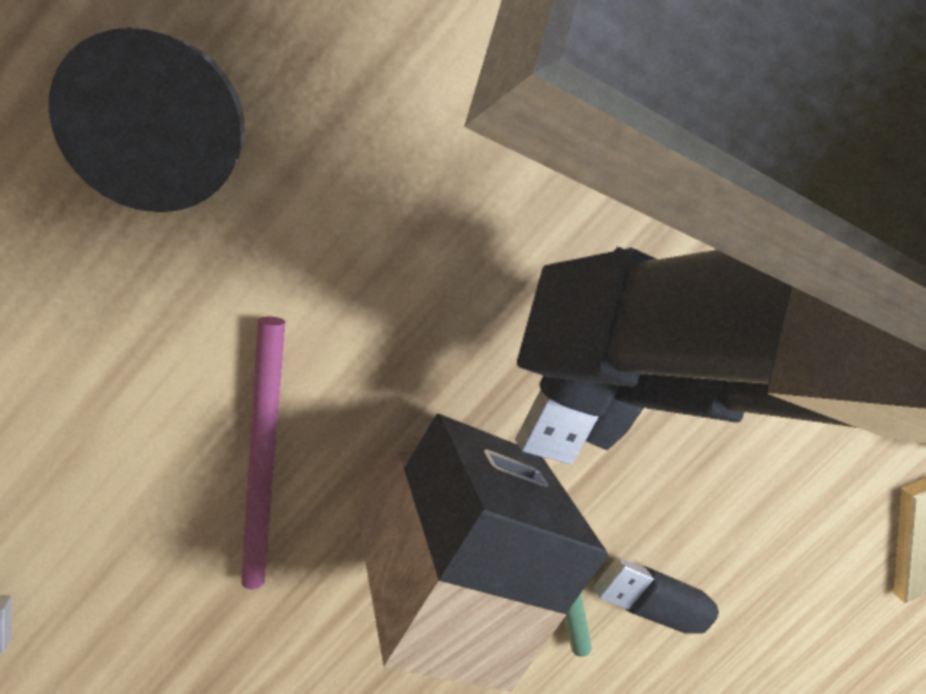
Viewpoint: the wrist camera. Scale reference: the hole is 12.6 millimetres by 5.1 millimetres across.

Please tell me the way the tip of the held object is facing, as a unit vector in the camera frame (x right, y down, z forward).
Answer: [-0.41, 0.88, 0.26]
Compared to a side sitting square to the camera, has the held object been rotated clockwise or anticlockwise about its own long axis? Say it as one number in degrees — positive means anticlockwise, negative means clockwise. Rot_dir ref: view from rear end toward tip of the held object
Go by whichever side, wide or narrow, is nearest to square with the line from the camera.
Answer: +35
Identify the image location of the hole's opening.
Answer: (516, 468)
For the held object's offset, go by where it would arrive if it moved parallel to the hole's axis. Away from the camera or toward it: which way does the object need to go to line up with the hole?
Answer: away
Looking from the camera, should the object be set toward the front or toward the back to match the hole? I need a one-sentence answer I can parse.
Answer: It should be set toward the back.
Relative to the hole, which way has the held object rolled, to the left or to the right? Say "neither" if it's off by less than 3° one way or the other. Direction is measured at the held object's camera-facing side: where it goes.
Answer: neither
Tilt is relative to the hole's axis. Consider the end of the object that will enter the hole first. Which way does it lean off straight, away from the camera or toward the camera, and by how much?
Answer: Away from the camera, 3°
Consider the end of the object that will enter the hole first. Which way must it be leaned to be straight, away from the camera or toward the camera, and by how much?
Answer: Toward the camera, 3°
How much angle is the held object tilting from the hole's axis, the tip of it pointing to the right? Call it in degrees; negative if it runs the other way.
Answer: +5
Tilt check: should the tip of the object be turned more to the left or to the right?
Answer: left
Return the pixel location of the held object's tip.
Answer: (543, 452)
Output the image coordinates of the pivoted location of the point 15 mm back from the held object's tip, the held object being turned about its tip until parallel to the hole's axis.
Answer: (583, 390)
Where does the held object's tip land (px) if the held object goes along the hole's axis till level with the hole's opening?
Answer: (523, 482)
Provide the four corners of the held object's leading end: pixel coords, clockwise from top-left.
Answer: (513, 439), (563, 453), (572, 465), (521, 451)
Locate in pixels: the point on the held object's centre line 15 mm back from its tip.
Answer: (577, 387)
